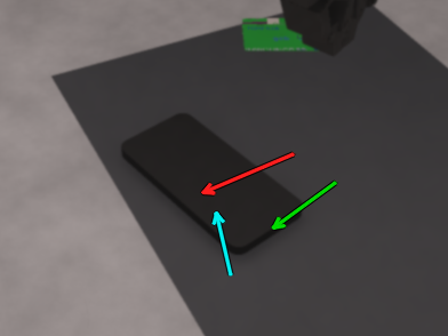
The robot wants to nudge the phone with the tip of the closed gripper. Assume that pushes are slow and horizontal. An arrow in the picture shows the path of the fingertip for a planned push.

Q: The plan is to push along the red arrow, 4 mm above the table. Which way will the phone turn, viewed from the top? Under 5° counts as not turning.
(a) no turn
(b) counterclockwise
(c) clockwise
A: c
